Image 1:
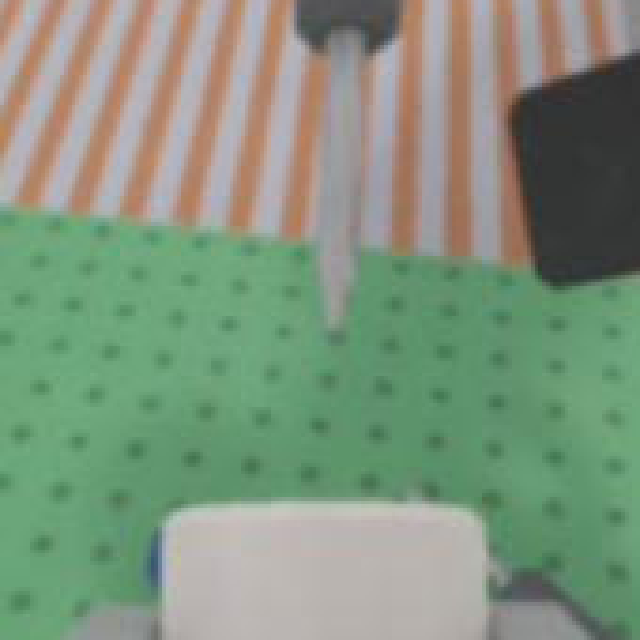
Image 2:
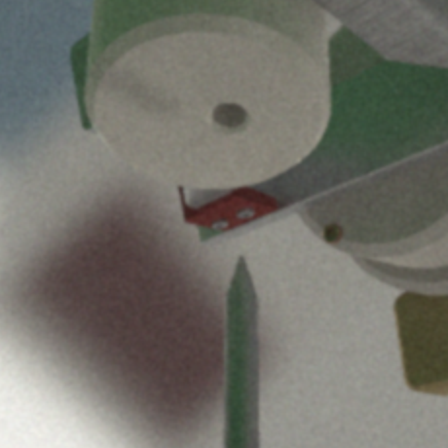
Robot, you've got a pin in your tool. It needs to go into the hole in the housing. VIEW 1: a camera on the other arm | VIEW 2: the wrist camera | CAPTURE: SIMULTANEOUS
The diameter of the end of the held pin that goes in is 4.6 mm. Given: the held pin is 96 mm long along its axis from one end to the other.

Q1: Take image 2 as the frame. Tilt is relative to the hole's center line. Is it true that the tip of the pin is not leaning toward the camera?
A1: Yes
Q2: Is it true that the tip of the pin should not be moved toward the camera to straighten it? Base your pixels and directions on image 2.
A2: No
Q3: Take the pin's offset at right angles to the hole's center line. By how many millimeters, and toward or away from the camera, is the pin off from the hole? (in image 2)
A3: 5 mm away from the camera.
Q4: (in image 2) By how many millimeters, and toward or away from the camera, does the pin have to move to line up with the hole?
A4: 5 mm toward the camera.
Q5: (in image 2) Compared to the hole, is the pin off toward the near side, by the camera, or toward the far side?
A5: Toward the far side, 5 mm.
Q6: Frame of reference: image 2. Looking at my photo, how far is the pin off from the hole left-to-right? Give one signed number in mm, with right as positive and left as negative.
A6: +2 mm
